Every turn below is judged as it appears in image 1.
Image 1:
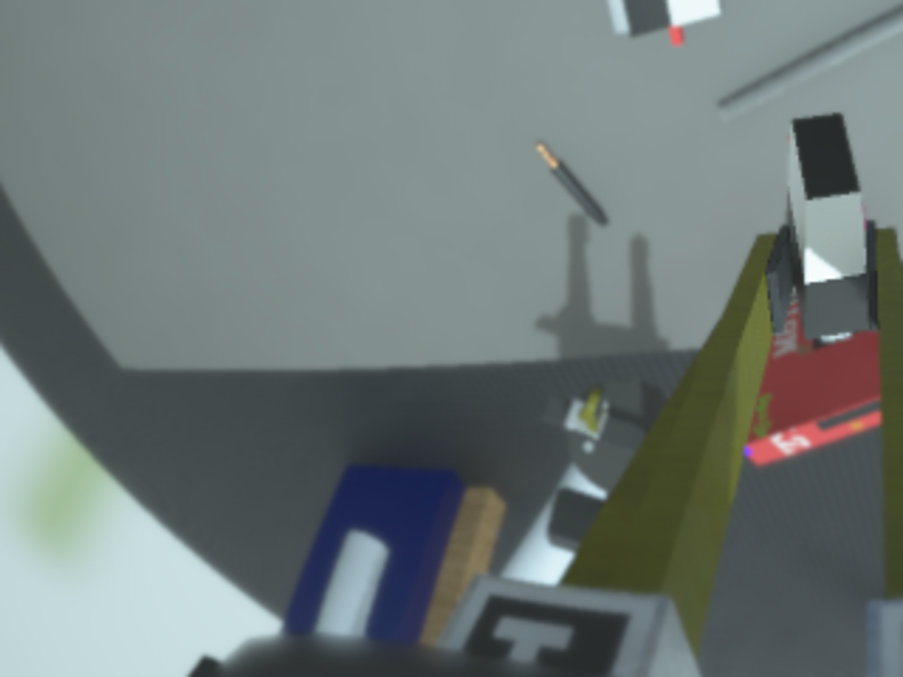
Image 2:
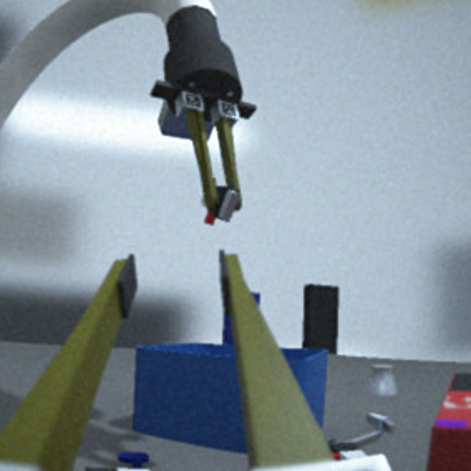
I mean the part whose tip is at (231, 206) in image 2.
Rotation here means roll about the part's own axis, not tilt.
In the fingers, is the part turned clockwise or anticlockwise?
anticlockwise
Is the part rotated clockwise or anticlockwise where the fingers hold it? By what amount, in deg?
anticlockwise, 10°
